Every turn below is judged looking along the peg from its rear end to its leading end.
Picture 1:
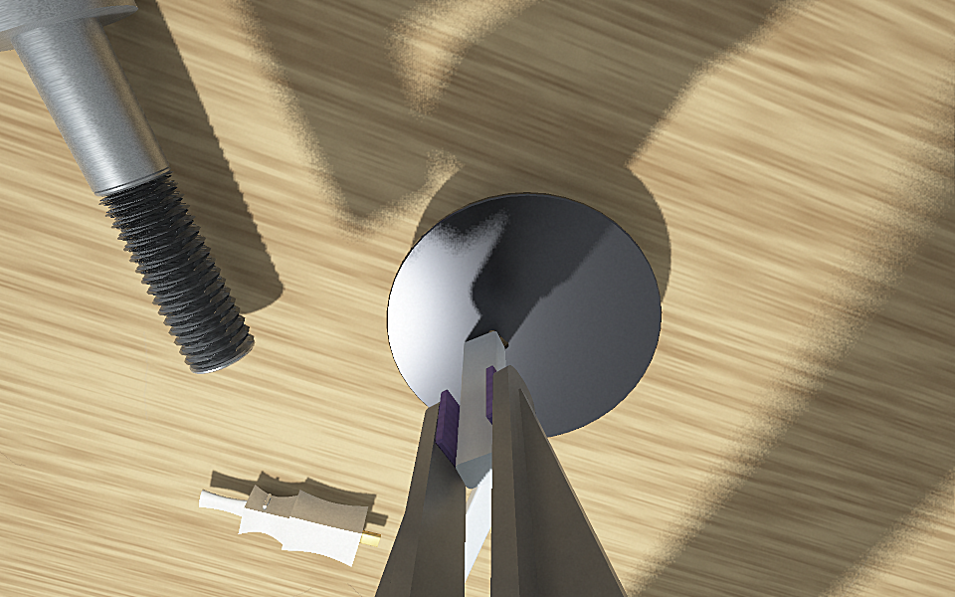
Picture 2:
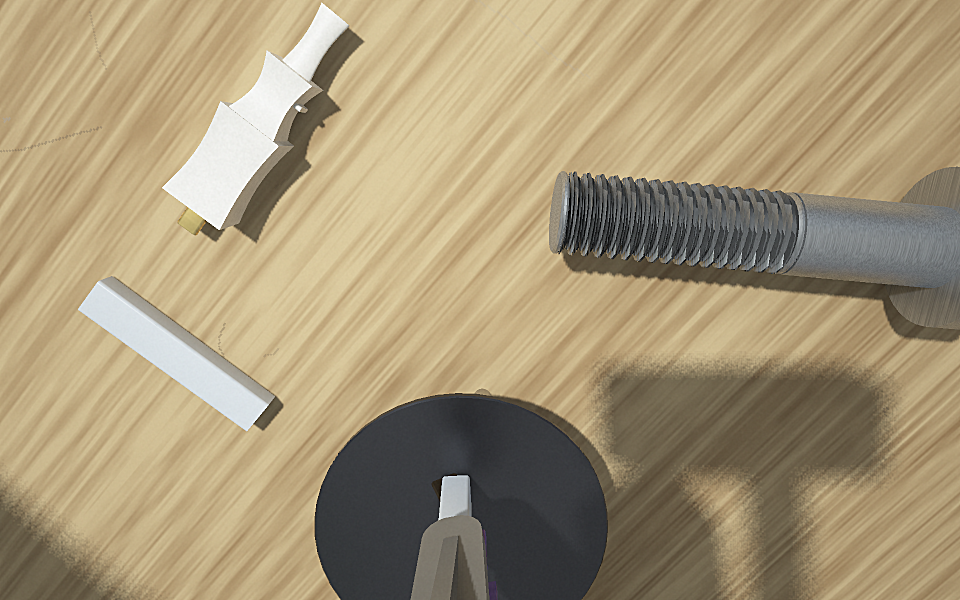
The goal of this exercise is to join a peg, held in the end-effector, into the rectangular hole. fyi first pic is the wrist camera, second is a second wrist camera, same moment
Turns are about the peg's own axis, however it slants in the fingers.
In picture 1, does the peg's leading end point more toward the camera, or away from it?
away
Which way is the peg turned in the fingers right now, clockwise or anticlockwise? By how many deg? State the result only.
8° clockwise
